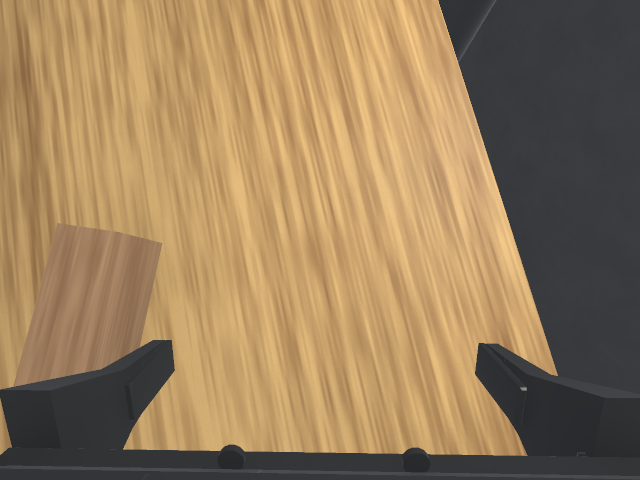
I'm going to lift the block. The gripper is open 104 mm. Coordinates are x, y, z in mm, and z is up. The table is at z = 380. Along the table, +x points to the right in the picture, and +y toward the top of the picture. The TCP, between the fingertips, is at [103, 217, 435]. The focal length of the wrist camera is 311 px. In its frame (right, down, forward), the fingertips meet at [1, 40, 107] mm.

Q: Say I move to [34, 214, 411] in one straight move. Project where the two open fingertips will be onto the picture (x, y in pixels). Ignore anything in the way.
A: [38, 349] and [283, 352]

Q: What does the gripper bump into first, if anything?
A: The block

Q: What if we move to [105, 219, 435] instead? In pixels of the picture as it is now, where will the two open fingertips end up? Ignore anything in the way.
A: [178, 349] and [479, 353]

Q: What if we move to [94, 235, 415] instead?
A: [176, 299] and [425, 301]

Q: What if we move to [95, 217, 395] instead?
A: [197, 336] and [418, 338]

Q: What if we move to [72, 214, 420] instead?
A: [111, 353] and [376, 356]

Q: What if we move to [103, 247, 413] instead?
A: [202, 271] and [446, 273]
